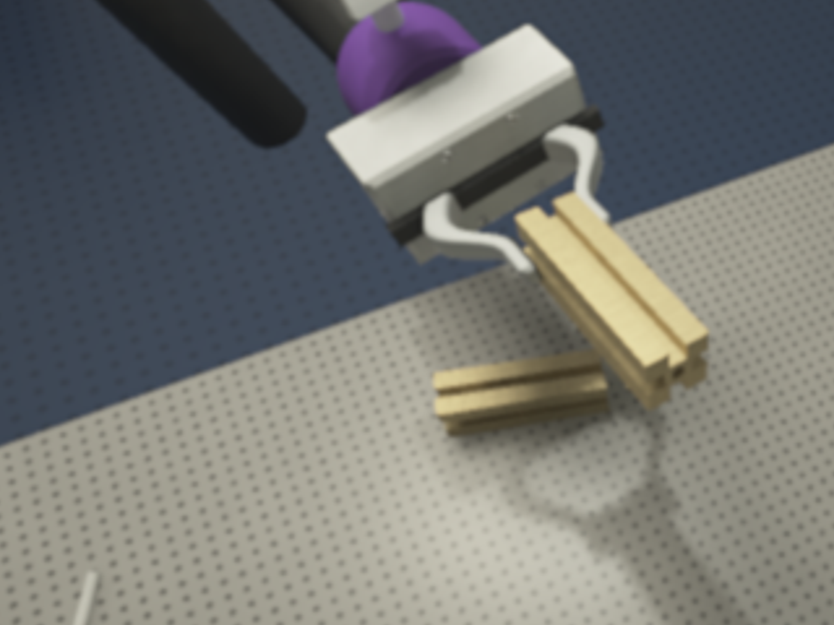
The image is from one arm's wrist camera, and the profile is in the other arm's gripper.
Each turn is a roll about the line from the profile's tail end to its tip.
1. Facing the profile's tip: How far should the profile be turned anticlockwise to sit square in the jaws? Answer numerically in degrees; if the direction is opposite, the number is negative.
11
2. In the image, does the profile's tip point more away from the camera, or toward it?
toward
